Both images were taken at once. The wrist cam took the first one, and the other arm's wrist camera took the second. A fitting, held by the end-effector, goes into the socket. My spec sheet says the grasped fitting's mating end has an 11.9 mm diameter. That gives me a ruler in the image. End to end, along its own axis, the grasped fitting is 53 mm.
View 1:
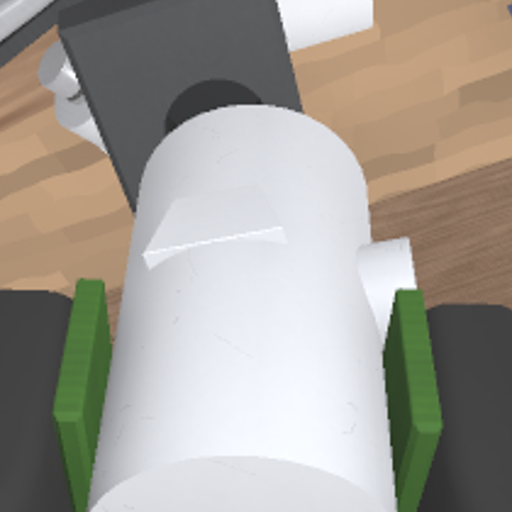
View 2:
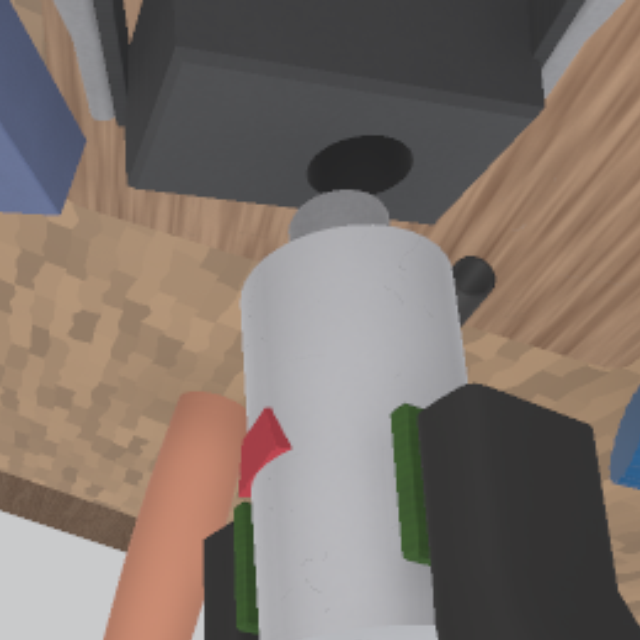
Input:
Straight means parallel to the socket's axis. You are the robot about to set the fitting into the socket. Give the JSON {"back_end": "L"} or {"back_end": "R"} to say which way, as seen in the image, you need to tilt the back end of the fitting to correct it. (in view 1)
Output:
{"back_end": "R"}

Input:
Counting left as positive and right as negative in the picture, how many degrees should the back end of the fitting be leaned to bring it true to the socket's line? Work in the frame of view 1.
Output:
-8°

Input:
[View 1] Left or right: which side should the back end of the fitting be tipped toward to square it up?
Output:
Right

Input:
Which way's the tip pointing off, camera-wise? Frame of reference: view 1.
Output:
Toward the camera.

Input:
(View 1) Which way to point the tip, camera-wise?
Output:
Away from the camera.

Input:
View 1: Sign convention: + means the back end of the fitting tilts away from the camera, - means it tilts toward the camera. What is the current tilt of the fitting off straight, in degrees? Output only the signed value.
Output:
+4

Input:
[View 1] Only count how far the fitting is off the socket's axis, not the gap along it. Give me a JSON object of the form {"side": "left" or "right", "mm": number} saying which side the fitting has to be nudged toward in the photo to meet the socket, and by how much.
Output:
{"side": "left", "mm": 3.8}

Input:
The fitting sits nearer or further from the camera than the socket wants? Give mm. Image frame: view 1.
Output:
Further, 1.0 mm.
